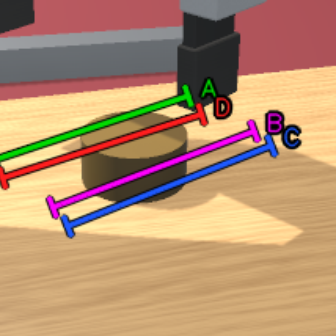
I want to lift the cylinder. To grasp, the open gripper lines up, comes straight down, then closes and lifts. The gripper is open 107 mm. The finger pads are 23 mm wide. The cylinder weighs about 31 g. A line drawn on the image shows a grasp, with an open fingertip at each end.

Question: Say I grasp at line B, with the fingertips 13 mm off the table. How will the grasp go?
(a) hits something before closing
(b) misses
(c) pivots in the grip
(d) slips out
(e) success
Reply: e
